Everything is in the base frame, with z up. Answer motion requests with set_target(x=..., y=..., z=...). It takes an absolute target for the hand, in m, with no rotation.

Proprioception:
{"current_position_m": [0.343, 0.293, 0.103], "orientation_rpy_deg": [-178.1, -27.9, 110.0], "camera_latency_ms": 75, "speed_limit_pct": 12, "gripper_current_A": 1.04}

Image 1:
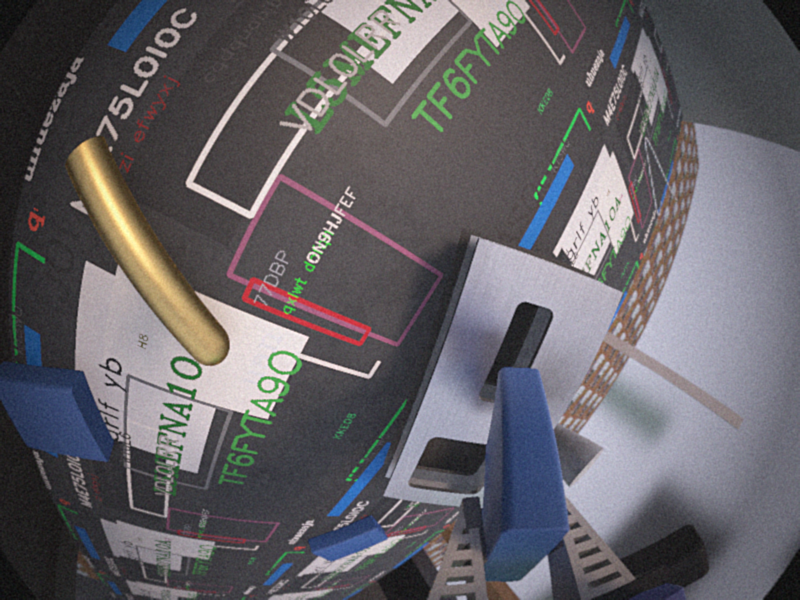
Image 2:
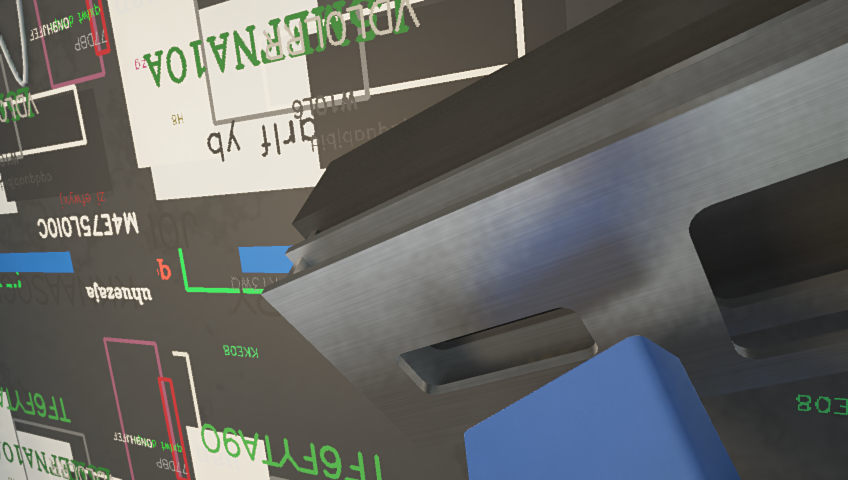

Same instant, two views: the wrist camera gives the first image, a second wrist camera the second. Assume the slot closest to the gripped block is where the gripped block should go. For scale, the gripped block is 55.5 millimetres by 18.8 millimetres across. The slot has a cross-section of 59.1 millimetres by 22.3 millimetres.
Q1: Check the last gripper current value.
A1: 1.04 A
